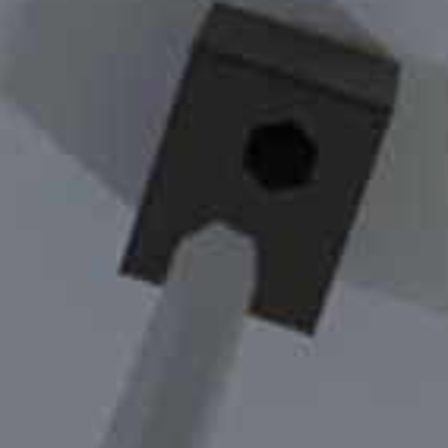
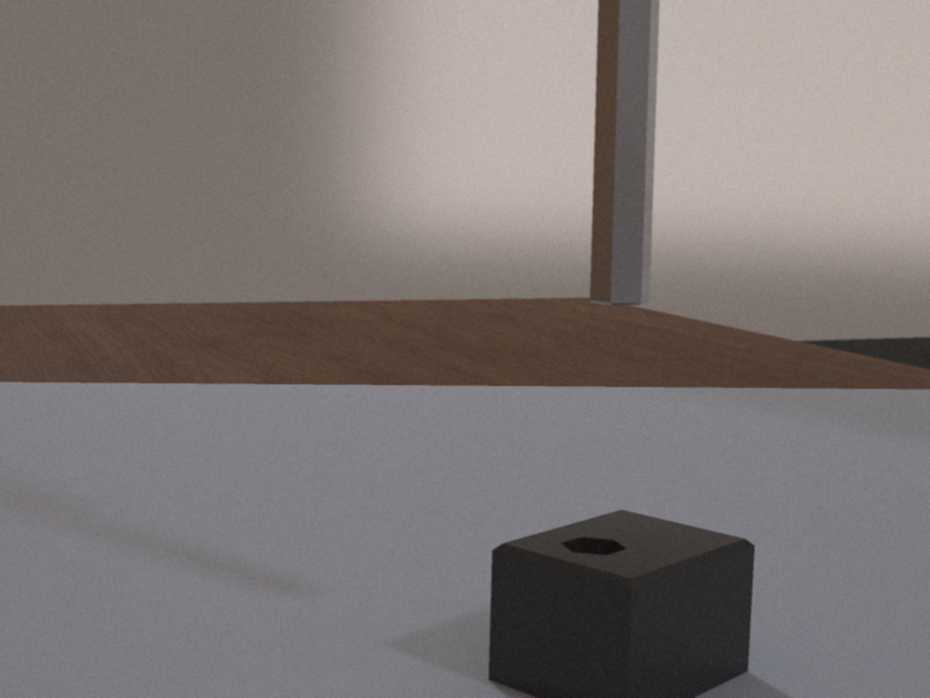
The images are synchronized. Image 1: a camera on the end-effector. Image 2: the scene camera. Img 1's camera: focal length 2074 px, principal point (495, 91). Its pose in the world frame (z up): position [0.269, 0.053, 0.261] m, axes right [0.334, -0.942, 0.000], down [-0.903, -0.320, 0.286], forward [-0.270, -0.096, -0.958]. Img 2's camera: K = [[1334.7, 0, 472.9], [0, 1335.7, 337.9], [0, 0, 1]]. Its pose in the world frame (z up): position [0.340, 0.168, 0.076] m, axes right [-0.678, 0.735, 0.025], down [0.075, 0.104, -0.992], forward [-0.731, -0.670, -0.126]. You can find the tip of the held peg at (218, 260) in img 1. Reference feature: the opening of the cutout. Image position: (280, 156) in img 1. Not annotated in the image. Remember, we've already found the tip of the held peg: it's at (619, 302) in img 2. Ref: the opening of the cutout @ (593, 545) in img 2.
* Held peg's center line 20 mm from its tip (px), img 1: (193, 335)
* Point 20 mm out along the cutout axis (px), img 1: (262, 212)
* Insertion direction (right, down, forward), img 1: [0.00, -0.29, 0.96]
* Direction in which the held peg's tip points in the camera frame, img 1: [-0.01, -0.28, 0.96]
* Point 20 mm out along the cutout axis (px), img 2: (598, 413)
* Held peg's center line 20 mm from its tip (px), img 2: (624, 162)
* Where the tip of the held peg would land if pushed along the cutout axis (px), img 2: (610, 549)
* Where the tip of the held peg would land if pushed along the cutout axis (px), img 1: (257, 150)
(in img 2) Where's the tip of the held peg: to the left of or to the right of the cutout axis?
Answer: Right
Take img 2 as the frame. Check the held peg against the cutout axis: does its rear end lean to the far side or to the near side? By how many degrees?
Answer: 0°
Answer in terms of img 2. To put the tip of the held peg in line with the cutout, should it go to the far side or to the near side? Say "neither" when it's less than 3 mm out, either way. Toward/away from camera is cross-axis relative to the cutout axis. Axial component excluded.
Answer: neither
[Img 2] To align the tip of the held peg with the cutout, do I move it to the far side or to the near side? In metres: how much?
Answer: 0.0016 m to the far side
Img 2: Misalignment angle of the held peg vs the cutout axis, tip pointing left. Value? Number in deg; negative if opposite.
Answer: 0
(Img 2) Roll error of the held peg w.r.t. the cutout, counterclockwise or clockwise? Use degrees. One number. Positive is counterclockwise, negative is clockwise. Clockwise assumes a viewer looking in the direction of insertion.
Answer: 20
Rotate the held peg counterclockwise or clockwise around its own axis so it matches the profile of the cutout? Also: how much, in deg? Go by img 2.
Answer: 20° clockwise
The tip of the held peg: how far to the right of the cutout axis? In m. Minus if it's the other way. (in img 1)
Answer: -0.0029
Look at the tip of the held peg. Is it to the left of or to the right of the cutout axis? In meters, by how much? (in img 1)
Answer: 0.0029 m left
